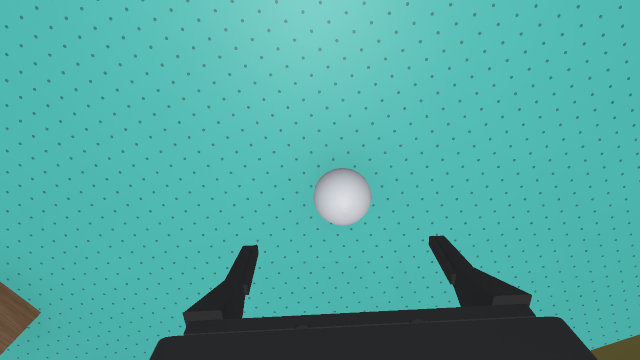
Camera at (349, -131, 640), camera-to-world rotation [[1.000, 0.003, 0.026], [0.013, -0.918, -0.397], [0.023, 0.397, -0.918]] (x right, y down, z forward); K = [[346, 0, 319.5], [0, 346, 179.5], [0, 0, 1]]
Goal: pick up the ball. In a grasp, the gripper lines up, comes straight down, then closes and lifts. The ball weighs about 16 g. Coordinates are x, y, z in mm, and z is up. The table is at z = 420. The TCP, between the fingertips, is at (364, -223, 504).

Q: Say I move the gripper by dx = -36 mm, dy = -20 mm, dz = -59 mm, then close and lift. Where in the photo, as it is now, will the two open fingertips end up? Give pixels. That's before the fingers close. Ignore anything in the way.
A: (217, 221) and (341, 215)

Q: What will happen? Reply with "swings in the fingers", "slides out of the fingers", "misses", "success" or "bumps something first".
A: bumps something first

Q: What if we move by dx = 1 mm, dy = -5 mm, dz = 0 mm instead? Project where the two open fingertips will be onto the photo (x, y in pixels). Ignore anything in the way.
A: (261, 258) and (429, 249)

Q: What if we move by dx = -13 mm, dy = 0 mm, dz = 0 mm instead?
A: (230, 248) and (401, 239)

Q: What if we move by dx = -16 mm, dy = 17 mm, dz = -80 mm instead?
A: (249, 157) and (370, 151)

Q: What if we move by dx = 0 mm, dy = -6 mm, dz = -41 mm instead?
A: (268, 217) and (405, 210)

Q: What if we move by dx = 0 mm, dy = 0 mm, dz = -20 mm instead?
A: (263, 226) and (416, 218)

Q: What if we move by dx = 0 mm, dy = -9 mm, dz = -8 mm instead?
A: (261, 255) and (421, 247)

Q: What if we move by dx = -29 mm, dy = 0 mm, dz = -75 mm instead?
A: (229, 183) and (349, 177)
